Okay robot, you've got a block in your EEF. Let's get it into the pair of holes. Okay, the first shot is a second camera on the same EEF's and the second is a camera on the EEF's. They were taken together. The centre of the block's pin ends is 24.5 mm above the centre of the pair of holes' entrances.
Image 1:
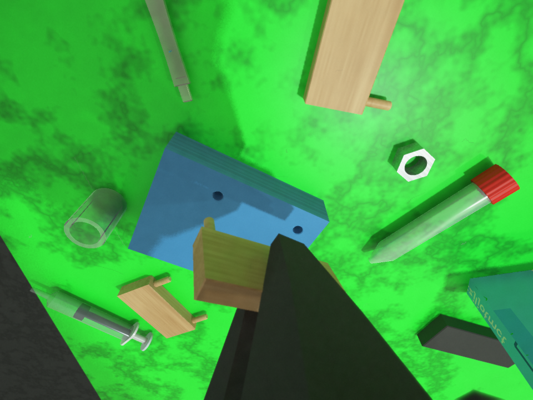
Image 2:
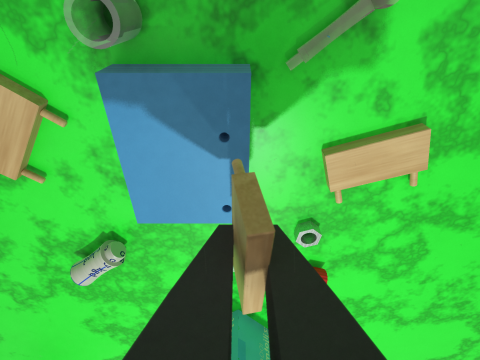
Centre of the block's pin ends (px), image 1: (259, 235)
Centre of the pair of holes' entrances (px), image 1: (259, 214)
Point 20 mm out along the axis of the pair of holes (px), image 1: (258, 240)
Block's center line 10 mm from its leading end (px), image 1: (264, 250)
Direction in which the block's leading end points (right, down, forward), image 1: [-0.22, -0.46, 0.86]
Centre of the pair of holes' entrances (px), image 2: (225, 176)
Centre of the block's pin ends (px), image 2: (236, 200)
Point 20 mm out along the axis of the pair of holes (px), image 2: (223, 199)
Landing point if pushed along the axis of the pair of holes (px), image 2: (236, 172)
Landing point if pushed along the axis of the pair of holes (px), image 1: (260, 203)

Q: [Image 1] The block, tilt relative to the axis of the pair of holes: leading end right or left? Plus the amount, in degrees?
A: 13° left

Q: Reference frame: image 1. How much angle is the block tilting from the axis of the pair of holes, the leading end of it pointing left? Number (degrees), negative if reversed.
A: 13

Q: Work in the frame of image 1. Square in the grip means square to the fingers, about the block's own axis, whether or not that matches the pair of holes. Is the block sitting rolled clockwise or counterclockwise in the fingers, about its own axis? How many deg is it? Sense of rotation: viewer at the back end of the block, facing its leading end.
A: 1° clockwise

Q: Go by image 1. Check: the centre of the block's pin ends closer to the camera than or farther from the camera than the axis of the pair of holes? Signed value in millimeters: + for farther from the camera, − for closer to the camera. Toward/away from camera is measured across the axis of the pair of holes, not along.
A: -6.6

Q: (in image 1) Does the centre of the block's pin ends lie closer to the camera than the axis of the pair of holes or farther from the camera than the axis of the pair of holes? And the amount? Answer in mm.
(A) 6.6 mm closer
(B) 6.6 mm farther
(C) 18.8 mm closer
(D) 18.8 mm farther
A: A

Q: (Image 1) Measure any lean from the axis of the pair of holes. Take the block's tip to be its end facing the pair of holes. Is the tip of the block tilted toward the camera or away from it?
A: away

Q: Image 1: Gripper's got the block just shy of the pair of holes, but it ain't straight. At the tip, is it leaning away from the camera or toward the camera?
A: Away

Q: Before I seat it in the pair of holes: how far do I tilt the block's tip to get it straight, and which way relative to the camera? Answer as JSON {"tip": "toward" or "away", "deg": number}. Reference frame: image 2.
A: {"tip": "away", "deg": 8}
